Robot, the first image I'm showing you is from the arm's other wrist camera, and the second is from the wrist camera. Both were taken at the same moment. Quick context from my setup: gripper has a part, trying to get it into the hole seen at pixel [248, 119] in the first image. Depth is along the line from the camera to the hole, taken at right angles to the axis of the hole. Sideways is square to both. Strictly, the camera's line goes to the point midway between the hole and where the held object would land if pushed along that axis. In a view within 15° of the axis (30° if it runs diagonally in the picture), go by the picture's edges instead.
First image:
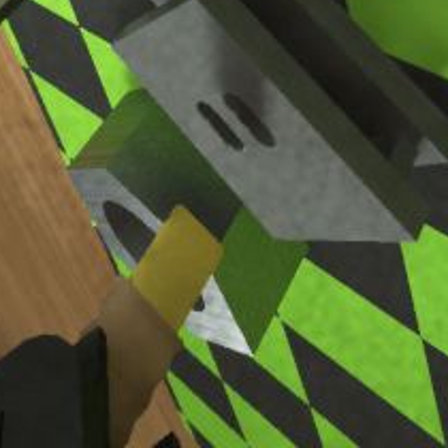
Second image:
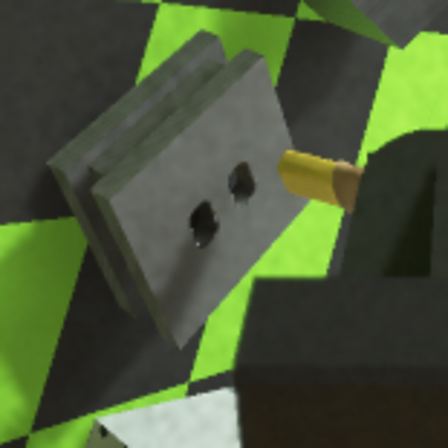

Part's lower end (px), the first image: (200, 226)
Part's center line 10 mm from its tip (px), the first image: (156, 299)
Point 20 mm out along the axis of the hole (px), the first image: (160, 258)
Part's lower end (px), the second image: (289, 171)
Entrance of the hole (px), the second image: (204, 224)
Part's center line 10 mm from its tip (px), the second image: (340, 185)
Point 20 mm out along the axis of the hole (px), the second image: (294, 278)
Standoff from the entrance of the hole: 10.2 mm
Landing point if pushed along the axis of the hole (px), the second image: (245, 148)
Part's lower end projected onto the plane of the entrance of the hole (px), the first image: (240, 162)
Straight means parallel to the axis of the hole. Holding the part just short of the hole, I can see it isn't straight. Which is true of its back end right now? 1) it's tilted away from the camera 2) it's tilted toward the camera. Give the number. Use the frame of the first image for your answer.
1
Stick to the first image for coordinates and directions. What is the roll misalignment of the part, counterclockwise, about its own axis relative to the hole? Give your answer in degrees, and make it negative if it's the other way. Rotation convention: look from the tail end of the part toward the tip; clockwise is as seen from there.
+7
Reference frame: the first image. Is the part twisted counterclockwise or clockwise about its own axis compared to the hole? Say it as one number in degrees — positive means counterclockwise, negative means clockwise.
+7
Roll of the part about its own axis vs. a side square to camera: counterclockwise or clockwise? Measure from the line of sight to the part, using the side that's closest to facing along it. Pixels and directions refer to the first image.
Clockwise
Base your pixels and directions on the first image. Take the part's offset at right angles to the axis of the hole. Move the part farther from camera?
No
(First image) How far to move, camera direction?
13.0 mm toward the camera.
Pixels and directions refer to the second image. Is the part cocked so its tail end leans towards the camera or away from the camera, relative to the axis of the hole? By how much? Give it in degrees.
1° away
